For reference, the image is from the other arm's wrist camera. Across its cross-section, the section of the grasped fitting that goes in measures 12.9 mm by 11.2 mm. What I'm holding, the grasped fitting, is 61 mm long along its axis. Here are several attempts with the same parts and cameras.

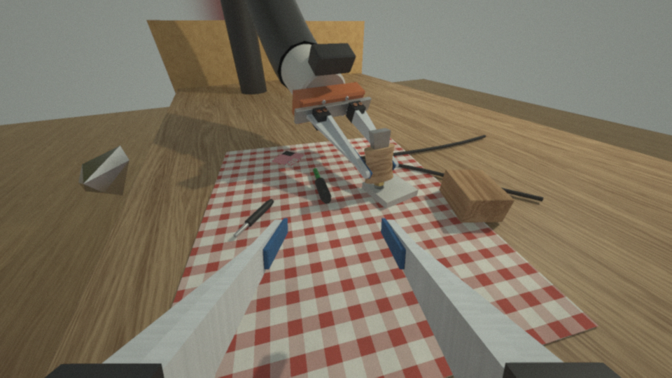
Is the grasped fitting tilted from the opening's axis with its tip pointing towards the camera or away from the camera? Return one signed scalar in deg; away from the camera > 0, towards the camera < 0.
-5
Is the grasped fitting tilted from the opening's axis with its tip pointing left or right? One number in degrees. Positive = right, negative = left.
6
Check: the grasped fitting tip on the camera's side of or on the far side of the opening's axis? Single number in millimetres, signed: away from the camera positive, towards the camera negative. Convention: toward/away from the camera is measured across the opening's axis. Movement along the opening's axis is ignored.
-3.1
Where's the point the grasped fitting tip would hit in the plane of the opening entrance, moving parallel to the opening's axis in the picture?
(378, 188)

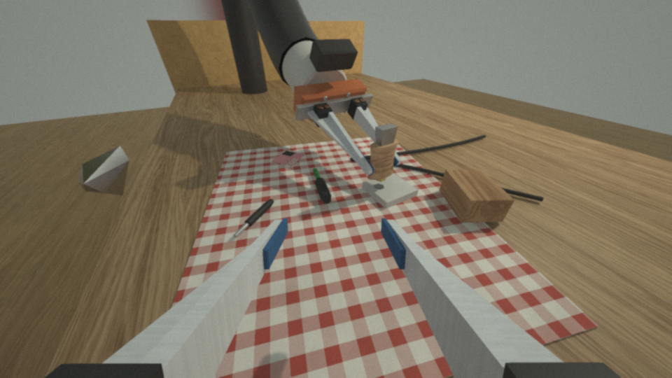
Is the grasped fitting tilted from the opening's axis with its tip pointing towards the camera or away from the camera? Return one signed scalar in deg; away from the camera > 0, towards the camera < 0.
0
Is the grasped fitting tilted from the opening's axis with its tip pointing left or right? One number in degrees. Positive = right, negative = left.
0
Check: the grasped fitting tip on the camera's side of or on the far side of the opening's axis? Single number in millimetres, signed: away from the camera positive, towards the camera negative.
0.0
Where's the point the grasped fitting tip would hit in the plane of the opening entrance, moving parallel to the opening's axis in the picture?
(378, 186)

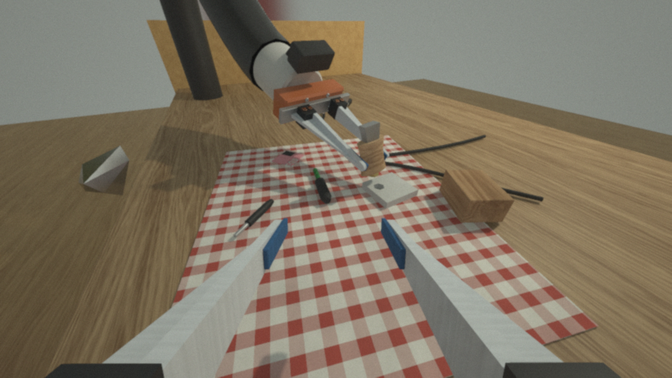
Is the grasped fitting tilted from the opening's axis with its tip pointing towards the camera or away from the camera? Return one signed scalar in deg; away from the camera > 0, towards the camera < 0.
-1
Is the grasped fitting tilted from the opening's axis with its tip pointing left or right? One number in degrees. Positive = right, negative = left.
10
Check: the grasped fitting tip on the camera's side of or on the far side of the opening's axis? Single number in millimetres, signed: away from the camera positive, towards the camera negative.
10.2
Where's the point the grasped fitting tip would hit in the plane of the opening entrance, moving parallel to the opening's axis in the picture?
(373, 181)

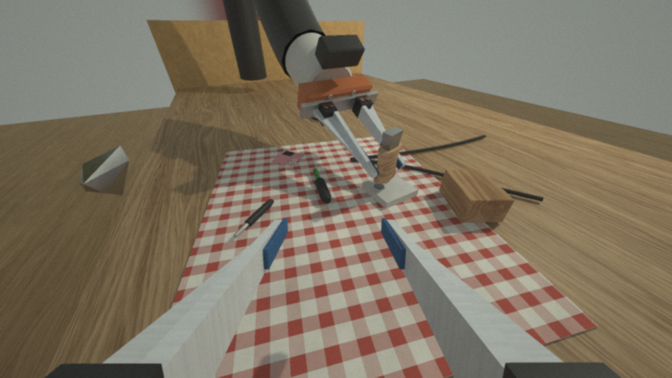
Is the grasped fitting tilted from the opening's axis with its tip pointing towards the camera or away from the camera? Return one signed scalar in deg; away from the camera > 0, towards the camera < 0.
4
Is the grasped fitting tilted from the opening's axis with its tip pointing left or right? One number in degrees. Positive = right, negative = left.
-2
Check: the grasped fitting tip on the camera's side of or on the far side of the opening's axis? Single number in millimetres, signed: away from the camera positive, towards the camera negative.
1.6
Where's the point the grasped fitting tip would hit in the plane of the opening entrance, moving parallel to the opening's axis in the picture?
(383, 186)

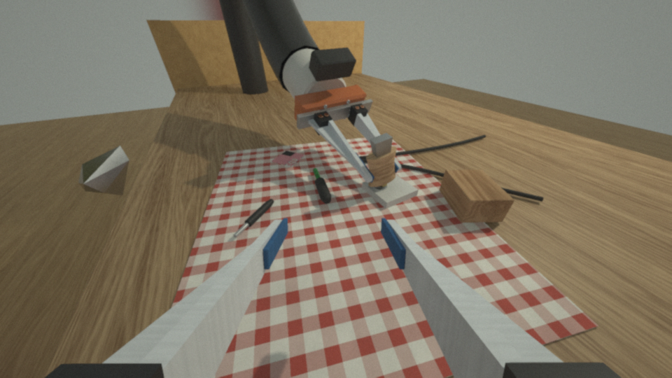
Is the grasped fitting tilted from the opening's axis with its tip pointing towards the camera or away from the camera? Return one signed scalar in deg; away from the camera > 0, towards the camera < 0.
9
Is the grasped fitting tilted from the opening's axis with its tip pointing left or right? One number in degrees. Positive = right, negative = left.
7
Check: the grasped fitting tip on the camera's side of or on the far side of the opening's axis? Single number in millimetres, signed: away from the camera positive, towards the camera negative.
2.9
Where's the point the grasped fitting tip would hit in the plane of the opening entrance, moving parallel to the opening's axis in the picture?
(381, 185)

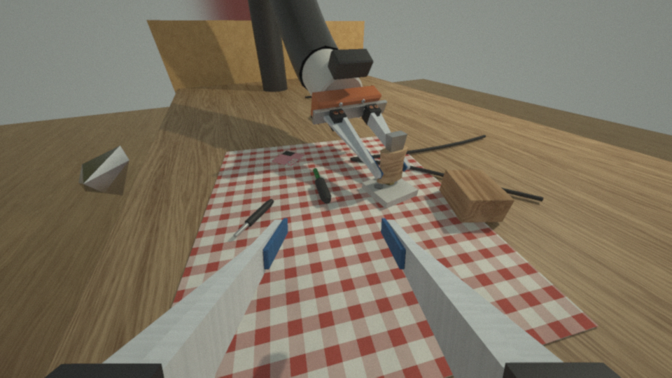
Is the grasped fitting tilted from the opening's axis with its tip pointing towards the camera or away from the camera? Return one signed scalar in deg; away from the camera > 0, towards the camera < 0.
0
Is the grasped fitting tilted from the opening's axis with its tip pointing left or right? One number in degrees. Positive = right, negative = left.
0
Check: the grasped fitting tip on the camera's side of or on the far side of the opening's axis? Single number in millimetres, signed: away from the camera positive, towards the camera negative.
10.5
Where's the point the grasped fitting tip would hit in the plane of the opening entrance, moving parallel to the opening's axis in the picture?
(388, 182)

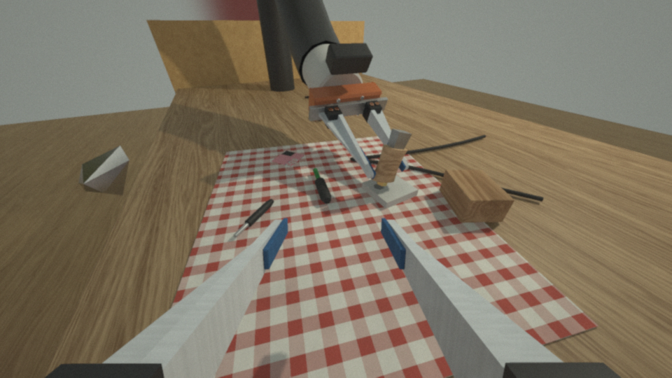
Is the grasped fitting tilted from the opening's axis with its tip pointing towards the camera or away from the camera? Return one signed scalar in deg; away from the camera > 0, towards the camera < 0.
-13
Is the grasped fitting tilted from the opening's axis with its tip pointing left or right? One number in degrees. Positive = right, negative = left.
-13
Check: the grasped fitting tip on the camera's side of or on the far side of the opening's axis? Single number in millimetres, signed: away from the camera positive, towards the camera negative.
-4.7
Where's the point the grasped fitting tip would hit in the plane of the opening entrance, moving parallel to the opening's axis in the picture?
(380, 189)

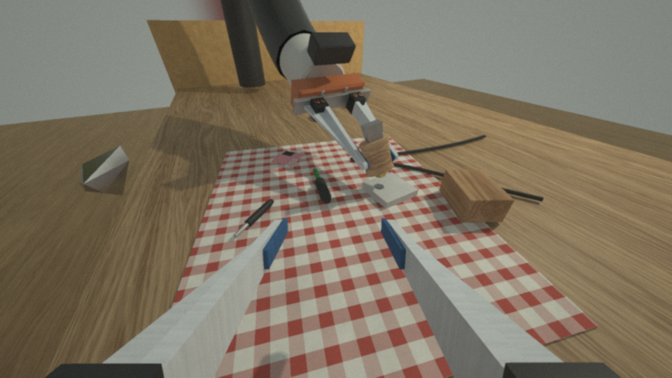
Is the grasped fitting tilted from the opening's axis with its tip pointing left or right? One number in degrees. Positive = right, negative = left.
15
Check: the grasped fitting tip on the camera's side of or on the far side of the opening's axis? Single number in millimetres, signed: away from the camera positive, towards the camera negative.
2.6
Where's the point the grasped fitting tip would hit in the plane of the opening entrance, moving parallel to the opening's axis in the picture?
(379, 185)
